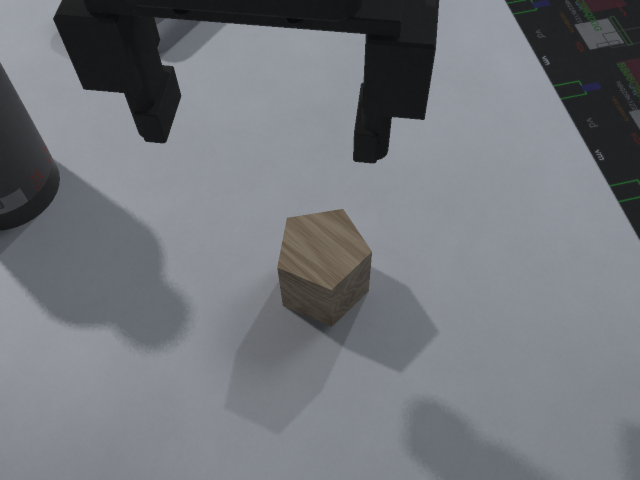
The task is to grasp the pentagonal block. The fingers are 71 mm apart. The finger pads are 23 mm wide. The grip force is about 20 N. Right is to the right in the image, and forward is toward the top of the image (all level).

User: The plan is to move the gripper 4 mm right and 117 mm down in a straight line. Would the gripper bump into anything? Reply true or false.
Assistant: true
